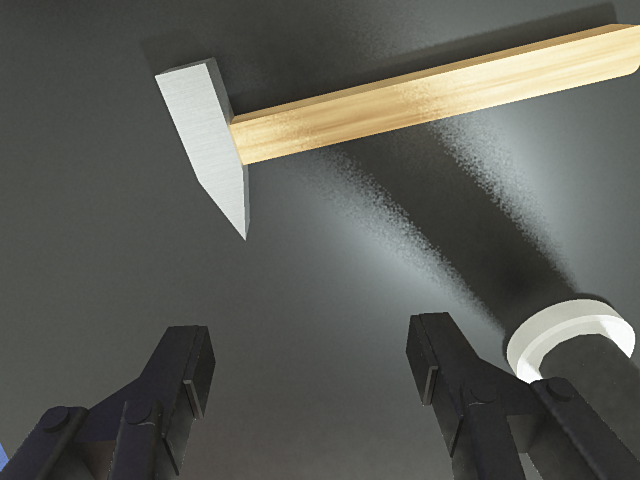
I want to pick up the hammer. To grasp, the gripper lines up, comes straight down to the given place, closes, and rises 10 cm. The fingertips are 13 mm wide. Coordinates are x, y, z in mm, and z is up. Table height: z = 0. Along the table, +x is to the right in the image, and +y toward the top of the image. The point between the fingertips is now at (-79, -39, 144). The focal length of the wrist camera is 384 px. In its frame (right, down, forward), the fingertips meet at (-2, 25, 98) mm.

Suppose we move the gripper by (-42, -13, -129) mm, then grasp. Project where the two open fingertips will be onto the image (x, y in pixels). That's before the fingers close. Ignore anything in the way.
(181, 188) and (272, 184)

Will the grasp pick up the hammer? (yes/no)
yes

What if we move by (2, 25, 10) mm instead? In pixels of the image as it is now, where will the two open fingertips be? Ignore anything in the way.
(197, 291) and (445, 279)

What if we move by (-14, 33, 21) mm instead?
(74, 298) and (380, 283)
